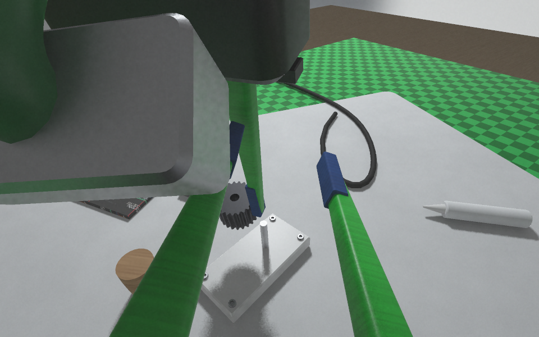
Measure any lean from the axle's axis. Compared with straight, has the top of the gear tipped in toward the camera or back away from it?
It has tipped 9 degrees in toward the camera.
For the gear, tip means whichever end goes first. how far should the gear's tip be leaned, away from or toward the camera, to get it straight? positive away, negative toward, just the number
-9°
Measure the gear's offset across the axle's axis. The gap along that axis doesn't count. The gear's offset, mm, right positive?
-16.2 mm
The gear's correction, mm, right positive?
16.2 mm
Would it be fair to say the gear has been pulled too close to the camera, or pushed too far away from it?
pushed
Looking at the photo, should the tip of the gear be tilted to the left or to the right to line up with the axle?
To the left.
